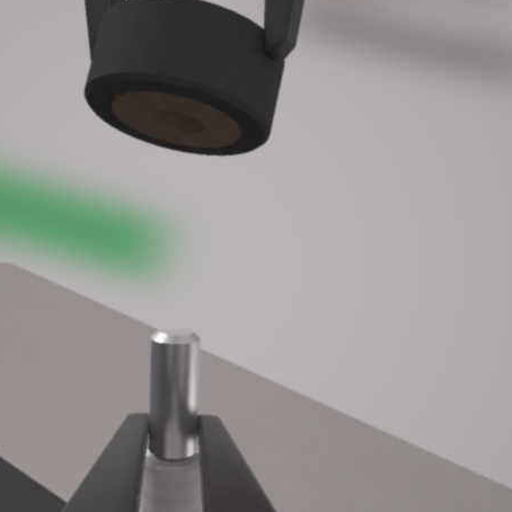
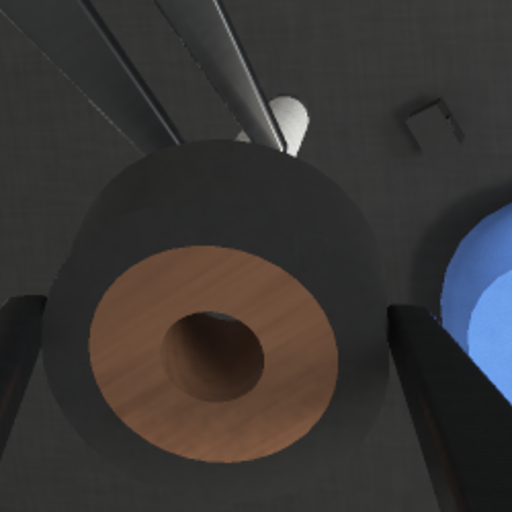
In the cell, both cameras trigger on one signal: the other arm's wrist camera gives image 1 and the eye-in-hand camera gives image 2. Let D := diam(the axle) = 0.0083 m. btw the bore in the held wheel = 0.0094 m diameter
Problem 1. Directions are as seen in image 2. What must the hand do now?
Swing the held wheel's back end 18 degrees up in the image, pivoting on its leading end. Move the held wheel 2.9 mm left and 2.4 mm up in the image. Then guide it straight on.
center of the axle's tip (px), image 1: [175, 331]
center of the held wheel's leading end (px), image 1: [175, 122]
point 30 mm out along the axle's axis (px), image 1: [180, 148]
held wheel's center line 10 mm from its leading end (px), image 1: [188, 66]
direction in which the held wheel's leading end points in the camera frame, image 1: [-0.21, 0.97, -0.13]
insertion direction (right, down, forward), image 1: [-0.03, 0.99, 0.13]
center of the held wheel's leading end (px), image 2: [227, 279]
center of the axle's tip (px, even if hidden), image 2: [234, 199]
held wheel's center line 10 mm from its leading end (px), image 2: [215, 338]
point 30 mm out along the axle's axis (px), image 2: [205, 246]
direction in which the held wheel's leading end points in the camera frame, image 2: [0.12, -0.29, 0.95]
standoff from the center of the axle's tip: 34.4 mm
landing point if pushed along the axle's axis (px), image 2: [256, 218]
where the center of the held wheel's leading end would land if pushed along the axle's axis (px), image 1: [170, 326]
